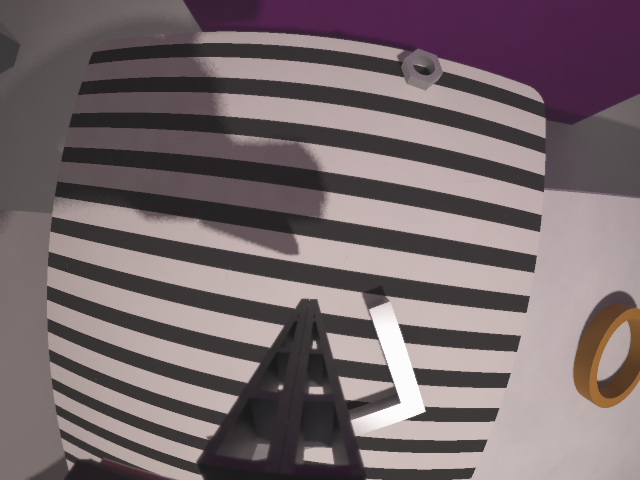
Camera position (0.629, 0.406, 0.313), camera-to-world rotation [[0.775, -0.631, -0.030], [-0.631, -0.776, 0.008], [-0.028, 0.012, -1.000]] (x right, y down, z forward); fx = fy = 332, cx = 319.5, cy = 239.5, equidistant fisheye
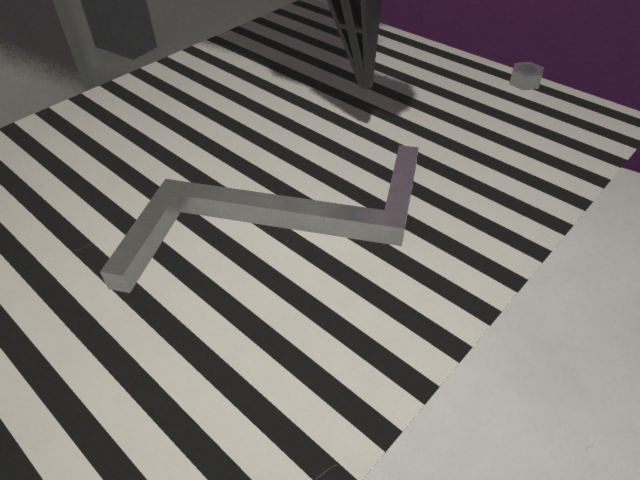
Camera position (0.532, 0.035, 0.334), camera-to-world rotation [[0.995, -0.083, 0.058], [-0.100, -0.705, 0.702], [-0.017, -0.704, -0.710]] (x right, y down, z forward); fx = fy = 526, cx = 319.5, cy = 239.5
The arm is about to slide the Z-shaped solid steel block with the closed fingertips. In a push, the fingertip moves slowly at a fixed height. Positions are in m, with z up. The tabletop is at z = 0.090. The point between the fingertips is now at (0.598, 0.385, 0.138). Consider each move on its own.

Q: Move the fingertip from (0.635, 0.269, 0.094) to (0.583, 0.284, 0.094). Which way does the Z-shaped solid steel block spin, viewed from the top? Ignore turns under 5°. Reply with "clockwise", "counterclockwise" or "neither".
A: neither

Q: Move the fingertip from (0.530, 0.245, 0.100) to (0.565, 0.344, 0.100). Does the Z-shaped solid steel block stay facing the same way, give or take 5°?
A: No.

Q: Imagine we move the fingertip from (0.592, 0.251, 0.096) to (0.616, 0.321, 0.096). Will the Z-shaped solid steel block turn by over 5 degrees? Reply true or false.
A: true

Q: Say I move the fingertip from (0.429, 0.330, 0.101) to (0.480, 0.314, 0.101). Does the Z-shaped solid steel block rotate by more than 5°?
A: No

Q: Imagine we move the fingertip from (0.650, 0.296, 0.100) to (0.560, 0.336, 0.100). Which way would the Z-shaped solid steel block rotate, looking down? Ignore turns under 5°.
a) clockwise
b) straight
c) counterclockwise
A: c

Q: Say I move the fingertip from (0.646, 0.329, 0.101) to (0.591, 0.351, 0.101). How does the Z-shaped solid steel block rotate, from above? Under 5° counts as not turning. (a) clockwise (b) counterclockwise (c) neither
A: b

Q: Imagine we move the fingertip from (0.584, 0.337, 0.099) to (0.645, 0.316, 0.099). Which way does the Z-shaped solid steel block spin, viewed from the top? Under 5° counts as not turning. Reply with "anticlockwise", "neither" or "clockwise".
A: clockwise

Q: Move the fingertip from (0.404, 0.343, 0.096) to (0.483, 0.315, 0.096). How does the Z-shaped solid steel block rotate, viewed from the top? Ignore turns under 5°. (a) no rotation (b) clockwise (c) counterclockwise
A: a
